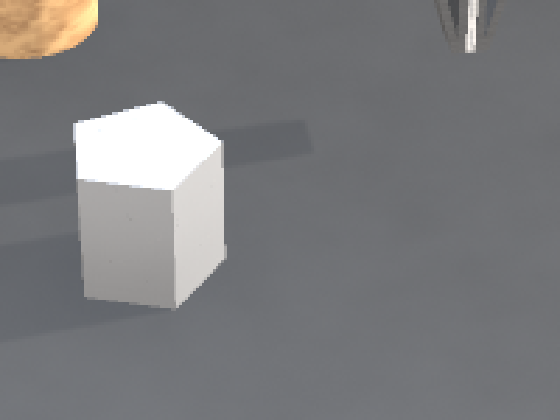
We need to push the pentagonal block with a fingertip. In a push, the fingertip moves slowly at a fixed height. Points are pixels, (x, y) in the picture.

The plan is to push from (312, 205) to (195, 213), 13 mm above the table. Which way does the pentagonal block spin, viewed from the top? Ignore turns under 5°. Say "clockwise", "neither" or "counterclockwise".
neither
